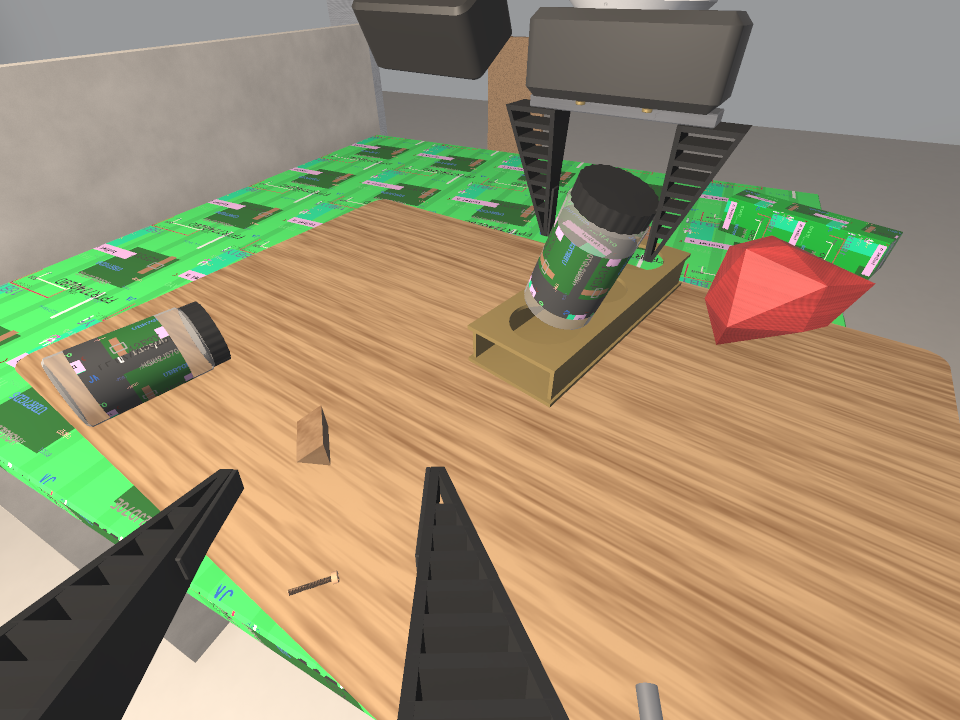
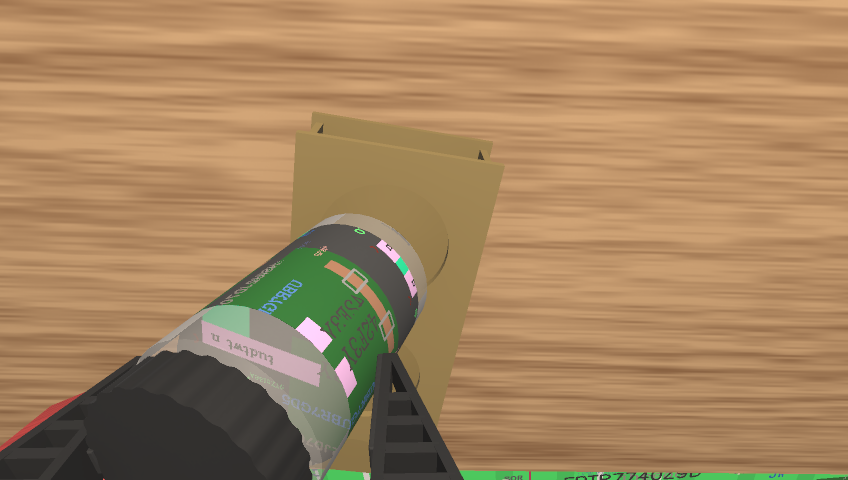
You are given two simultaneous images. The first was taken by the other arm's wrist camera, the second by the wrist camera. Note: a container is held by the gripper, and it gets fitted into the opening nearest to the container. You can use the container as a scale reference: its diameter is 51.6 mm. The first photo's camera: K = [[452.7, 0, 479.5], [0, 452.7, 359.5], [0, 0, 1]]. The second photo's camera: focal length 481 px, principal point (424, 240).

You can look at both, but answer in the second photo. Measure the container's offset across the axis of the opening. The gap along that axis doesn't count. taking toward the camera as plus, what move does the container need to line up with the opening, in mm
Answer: +5.1 mm
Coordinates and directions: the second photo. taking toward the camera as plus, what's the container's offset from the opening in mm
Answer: -5.1 mm
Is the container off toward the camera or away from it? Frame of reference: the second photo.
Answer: away
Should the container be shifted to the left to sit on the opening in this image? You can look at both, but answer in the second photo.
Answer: No
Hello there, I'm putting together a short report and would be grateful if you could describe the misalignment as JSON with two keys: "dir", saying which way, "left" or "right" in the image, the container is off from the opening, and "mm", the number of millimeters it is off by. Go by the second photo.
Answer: {"dir": "left", "mm": 5.7}
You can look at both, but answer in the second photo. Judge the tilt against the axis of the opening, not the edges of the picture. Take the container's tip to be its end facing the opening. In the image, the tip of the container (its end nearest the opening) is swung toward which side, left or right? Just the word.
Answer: right
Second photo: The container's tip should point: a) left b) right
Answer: a
